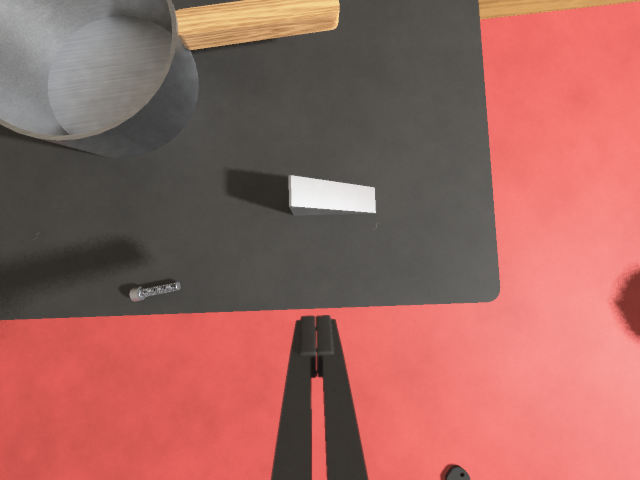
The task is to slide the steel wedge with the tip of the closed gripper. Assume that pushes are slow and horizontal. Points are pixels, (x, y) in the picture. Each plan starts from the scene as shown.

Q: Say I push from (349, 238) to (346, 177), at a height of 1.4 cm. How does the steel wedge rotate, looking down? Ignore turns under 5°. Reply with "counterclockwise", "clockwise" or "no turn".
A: counterclockwise

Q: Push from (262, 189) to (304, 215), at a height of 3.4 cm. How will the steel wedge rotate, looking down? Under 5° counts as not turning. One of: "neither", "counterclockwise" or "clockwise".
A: counterclockwise

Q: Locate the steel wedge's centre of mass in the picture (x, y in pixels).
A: (322, 198)
